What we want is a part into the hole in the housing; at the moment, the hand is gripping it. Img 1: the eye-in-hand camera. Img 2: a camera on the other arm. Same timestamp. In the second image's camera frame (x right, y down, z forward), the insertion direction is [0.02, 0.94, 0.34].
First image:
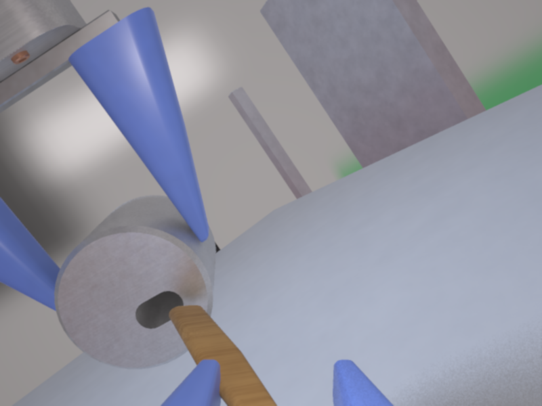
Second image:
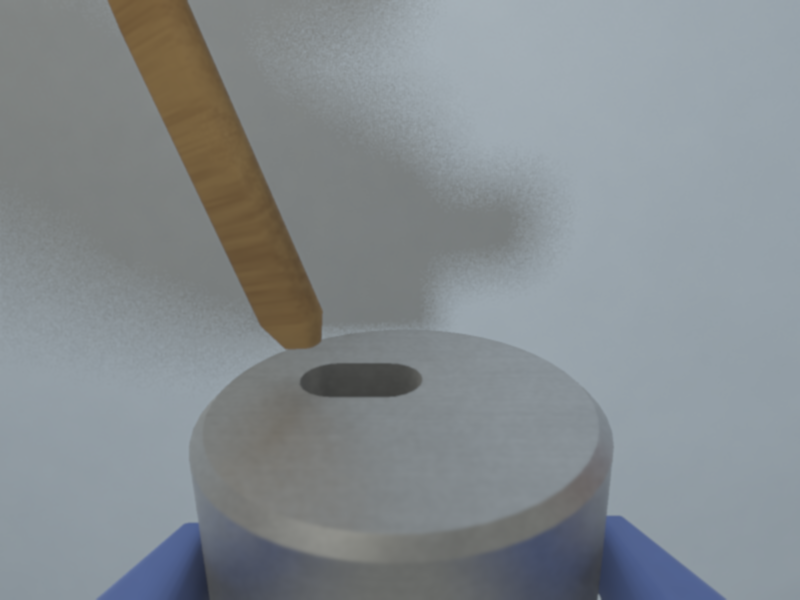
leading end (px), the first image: x=184, y=309
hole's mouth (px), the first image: x=159, y=310
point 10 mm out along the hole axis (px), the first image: x=154, y=325
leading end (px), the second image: x=302, y=344
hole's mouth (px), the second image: x=361, y=379
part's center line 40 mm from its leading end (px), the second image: x=165, y=43
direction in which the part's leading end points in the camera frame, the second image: [0.35, 0.88, 0.32]
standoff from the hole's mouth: 3.9 mm
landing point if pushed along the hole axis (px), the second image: x=304, y=370
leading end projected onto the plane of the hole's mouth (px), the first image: x=185, y=304
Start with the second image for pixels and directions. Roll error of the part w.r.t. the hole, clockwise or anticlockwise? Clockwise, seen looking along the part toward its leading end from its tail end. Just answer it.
clockwise
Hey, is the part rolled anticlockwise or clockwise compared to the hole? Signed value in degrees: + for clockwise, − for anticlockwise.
31
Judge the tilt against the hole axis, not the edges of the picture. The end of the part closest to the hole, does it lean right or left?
It leans right.
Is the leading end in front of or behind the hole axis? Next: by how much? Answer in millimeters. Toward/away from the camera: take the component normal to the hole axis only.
behind, 3.8 mm
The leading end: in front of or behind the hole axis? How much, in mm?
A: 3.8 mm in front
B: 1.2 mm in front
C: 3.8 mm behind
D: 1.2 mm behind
C
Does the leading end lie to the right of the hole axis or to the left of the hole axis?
left
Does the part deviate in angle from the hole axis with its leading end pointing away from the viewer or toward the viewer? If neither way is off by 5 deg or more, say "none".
none
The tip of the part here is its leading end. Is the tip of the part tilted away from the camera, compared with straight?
No
